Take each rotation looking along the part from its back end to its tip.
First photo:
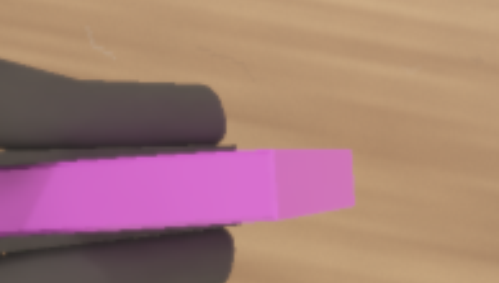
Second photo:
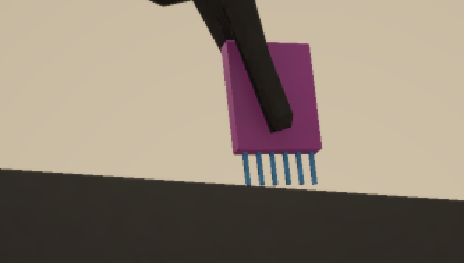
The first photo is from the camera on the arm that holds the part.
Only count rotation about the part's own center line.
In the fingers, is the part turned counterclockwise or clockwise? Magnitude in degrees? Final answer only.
0°

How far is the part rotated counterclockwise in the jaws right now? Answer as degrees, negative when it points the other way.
0
